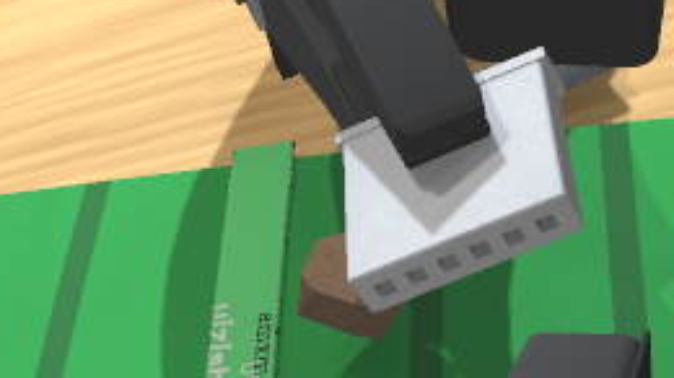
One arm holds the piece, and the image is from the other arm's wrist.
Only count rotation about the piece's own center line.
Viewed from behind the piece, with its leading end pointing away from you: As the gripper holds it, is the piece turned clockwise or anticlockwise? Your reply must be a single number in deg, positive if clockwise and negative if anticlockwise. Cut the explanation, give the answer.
16.5
